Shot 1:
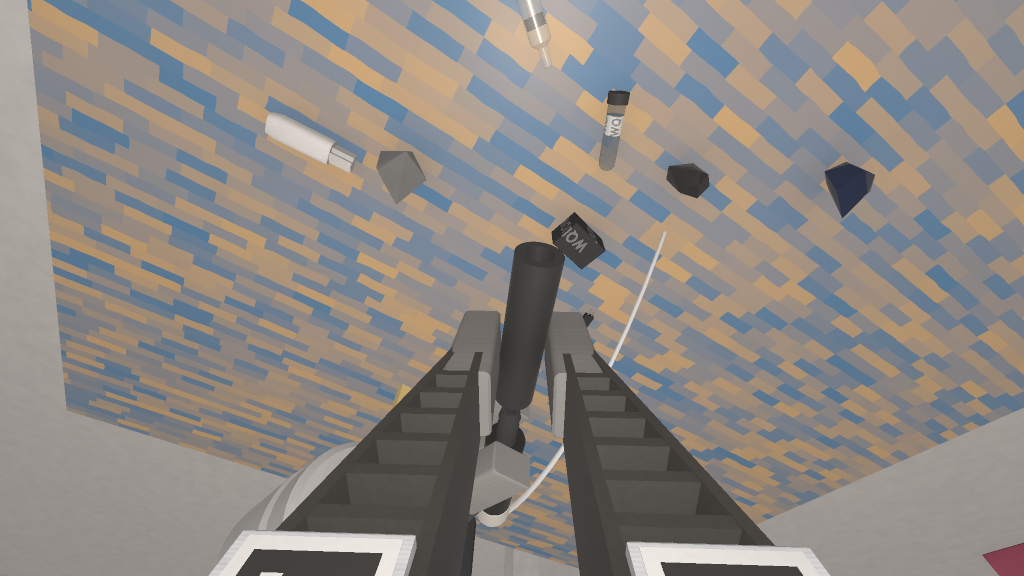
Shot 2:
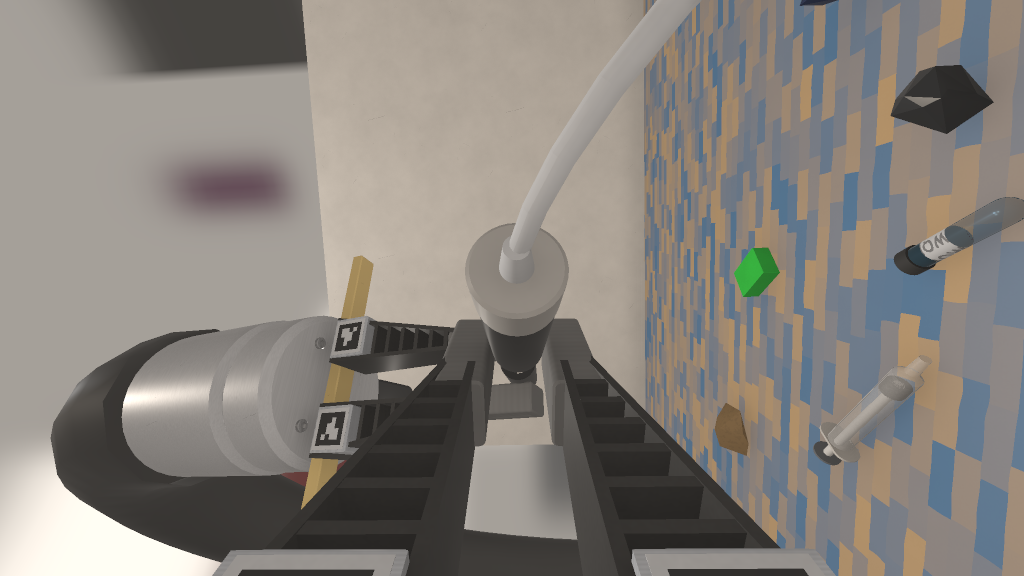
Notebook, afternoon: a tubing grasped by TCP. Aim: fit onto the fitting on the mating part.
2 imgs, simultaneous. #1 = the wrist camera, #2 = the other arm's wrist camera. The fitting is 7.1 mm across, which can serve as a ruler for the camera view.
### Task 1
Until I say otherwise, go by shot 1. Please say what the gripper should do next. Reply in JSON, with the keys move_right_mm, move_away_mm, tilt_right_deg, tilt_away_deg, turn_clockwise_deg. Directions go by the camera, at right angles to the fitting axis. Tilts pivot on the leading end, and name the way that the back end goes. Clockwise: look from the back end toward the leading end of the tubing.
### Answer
{"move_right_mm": 0.1, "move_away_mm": 0.1, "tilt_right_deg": 0, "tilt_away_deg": -3, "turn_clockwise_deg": 0}
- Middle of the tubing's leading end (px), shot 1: (513, 394)
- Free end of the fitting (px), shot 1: (511, 408)
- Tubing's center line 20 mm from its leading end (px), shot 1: (522, 345)
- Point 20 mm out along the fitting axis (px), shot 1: (519, 365)
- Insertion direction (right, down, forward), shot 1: [-0.11, 0.78, 0.61]
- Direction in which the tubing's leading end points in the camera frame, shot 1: [-0.12, 0.82, 0.57]
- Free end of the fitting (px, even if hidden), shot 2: (517, 357)
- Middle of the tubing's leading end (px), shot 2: (517, 361)
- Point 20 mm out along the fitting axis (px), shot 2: (517, 366)
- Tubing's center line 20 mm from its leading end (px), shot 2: (520, 369)
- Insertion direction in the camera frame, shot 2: [-0.02, -0.34, -0.94]
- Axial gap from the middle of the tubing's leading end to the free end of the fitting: 7 mm
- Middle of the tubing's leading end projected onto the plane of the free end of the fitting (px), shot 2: (517, 357)
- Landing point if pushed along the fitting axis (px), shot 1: (510, 409)
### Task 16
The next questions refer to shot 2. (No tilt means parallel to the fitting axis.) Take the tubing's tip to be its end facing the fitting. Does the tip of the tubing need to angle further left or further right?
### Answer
Further right
